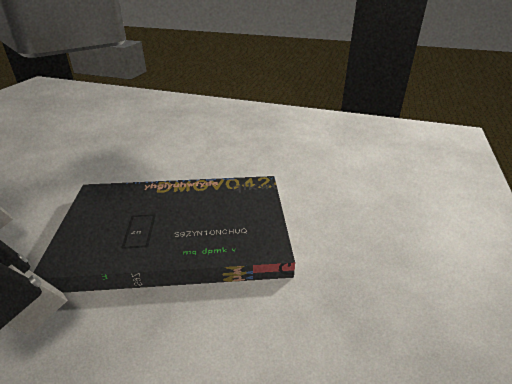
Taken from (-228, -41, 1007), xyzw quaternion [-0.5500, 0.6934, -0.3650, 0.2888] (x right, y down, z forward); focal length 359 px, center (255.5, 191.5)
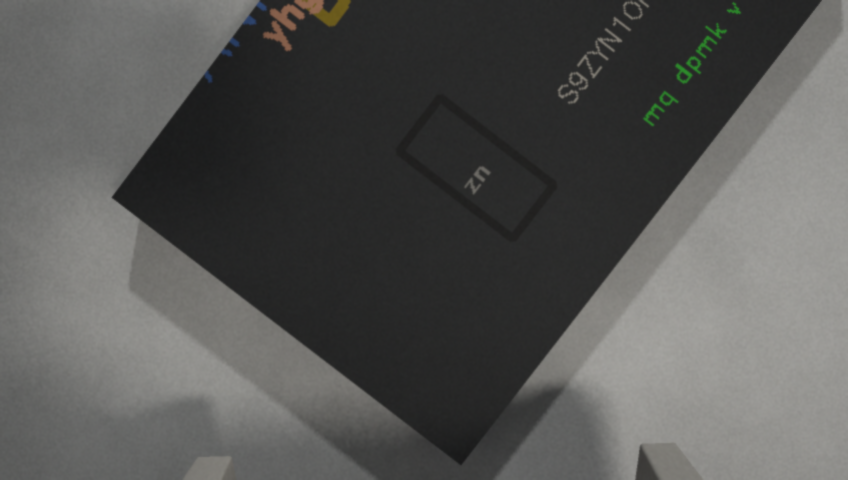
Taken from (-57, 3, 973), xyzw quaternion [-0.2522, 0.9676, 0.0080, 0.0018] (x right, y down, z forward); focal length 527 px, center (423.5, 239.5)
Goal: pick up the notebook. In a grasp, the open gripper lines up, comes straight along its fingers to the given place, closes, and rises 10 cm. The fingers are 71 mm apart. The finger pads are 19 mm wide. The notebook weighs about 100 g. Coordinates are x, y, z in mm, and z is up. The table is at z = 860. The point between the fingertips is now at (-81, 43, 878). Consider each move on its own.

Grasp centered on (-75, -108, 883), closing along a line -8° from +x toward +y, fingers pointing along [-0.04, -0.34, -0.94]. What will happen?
The fingers miss it, and close on air.

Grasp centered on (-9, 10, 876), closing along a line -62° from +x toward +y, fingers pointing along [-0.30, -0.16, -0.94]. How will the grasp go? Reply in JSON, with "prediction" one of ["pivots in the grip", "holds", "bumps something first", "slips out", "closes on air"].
{"prediction": "closes on air"}

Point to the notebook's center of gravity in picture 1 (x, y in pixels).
(175, 225)

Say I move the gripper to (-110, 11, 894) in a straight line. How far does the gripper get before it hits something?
All the way
